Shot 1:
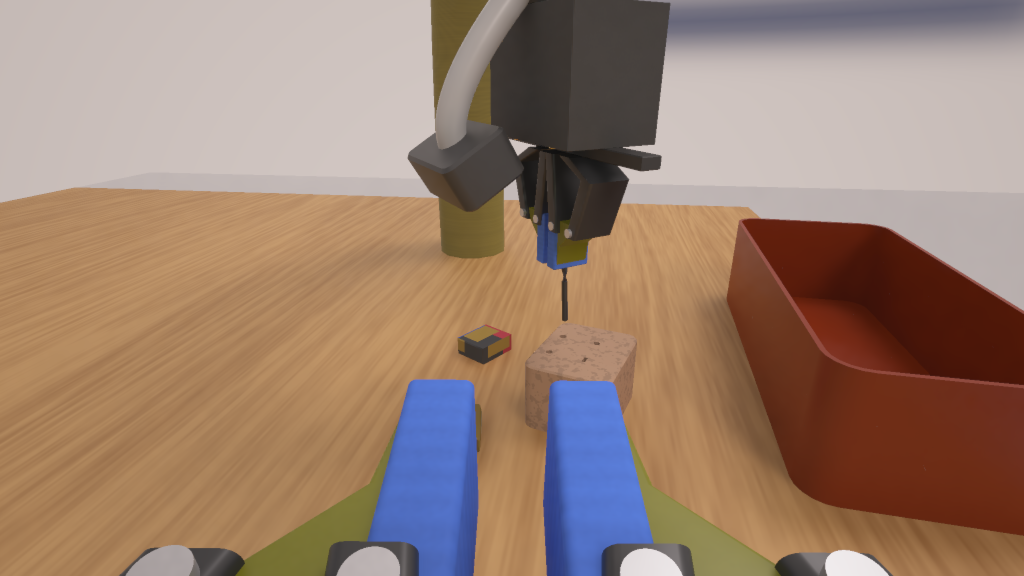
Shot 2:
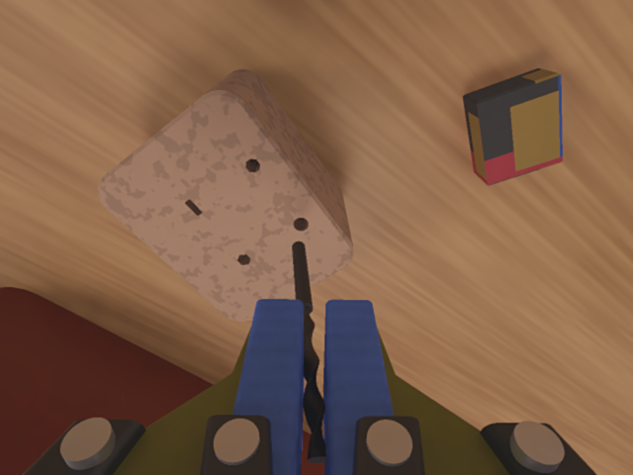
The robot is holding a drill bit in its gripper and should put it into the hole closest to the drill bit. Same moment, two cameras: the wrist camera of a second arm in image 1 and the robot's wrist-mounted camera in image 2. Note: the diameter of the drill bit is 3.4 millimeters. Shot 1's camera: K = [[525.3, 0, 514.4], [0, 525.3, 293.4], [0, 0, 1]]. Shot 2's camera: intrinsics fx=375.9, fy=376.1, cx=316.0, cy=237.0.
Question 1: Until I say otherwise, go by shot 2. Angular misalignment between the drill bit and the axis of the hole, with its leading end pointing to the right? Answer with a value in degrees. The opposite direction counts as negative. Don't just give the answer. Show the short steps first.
Leading end at (298, 246)
50 mm back along its center line: (317, 436)
If it were straight, that would be at (292, 436)
The difference has a component of 25.2 px to the right
At about 7.11 px/mm, that's 25.2 / 7.11 = 3.5 mm
Its tail end leans asin(3.5 / 50) = 4° that way, so its leading end points to the left
Answer: -4

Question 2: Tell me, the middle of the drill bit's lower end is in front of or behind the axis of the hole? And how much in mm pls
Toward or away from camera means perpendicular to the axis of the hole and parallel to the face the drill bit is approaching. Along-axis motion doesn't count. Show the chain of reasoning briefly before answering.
Shot 2: leading end at (298, 246), hole at (300, 224)
Shot 1: leading end at (564, 320), hole at (563, 336)
Let g be the gap along the axis, d the offset away from shot 2's camera, and s the offset to the right in shot 2
s ≈ -0.5 mm
In shot 2 it looks 5.5 mm out along the axis: 0.49 g + 0.87 d = 5.5
In shot 1 it looks 9.2 mm out along the axis: 0.89 g + 0.24 d + 0.38 s = 9.2
Solving: g = 10.4 mm, d = 0.4 mm
Answer: 0.4 mm behind

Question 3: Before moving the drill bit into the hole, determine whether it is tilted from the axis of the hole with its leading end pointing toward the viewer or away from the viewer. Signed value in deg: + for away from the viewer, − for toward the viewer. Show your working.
Leading end at (298, 246)
50 mm back along its center line: (317, 436)
If it were straight, that would be at (292, 436)
The difference has a component of 0.1 px away from the viewer
At about 4.16 px/mm, that's 0.1 / 4.16 = 0.0 mm
Its tail end leans asin(0.0 / 50) = 0° that way
Answer: 0
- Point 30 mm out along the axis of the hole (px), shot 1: (564, 288)
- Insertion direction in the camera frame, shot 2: [-0.02, -0.52, 0.86]
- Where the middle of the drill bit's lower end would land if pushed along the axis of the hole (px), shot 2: (299, 226)
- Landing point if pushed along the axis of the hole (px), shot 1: (564, 336)

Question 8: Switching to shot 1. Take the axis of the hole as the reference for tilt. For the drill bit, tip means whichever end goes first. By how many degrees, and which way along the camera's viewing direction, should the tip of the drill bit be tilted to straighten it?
3° away from the camera

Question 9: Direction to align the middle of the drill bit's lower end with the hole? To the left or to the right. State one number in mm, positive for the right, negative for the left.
-0.7

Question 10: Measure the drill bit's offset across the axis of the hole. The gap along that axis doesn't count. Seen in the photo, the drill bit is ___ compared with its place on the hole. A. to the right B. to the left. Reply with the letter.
A
